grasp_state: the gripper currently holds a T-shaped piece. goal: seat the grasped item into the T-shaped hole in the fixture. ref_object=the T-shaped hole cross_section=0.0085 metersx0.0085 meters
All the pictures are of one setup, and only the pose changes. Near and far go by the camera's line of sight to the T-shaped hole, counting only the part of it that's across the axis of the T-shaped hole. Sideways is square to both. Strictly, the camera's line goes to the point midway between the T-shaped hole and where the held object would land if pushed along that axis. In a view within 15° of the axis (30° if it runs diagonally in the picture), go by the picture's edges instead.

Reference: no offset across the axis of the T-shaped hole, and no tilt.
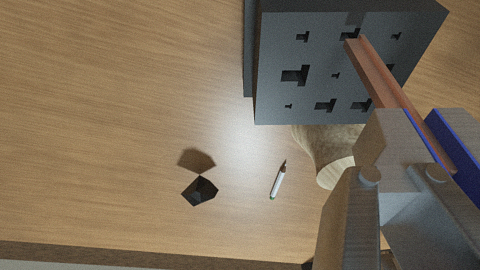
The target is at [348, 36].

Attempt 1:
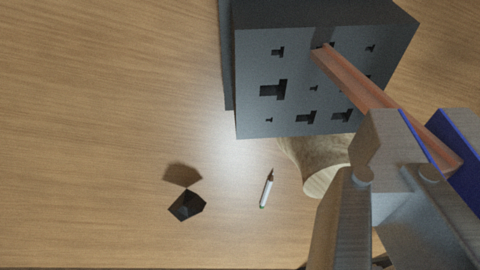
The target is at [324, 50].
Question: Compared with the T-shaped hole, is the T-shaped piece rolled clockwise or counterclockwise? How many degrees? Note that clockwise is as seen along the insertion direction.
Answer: counterclockwise, 5°
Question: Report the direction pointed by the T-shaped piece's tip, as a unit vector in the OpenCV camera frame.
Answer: [-0.26, -0.68, 0.68]

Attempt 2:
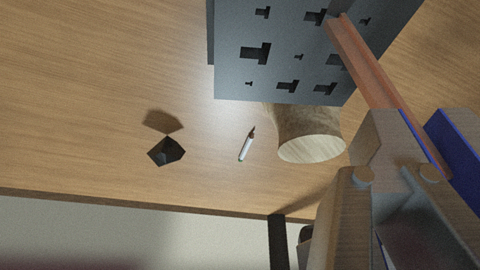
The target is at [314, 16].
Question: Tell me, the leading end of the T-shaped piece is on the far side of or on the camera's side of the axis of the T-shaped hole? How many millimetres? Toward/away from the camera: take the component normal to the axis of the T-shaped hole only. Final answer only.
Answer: far side, 4.4 mm
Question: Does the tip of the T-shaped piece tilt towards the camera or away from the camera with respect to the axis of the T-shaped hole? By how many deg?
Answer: towards, 6°
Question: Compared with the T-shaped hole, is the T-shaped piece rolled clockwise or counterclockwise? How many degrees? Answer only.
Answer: counterclockwise, 5°
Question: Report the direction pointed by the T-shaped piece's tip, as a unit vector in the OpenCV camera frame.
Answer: [-0.22, -0.85, 0.47]

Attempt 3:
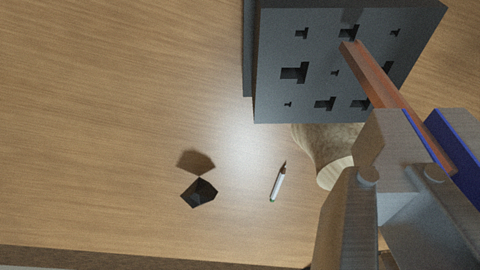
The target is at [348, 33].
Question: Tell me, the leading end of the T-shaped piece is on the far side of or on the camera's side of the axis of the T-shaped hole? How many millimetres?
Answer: far side, 1.4 mm
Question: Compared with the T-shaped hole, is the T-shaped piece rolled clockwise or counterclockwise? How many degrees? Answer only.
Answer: clockwise, 12°
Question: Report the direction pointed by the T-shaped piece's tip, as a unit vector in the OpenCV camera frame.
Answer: [-0.04, -0.74, 0.68]

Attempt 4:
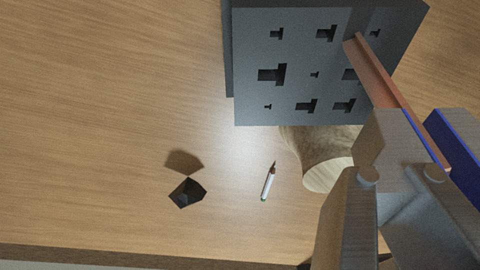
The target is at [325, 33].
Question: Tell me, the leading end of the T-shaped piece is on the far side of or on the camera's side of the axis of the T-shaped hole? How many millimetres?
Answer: far side, 11.1 mm
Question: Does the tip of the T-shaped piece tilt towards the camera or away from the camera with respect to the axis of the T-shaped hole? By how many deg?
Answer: 0°
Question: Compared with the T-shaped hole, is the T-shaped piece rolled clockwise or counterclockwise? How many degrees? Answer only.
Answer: counterclockwise, 26°
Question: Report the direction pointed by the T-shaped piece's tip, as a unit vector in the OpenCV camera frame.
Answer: [-0.02, -0.76, 0.65]

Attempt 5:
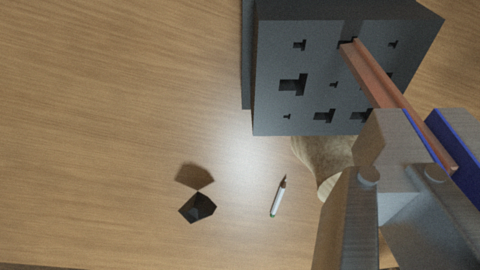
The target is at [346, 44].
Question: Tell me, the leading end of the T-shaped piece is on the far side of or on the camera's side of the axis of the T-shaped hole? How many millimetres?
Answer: camera's side, 0.1 mm
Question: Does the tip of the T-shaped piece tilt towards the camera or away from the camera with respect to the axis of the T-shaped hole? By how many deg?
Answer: towards, 2°
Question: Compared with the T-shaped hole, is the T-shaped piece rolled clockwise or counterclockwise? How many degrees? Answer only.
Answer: counterclockwise, 8°
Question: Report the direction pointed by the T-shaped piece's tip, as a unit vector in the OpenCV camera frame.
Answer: [-0.04, -0.73, 0.68]
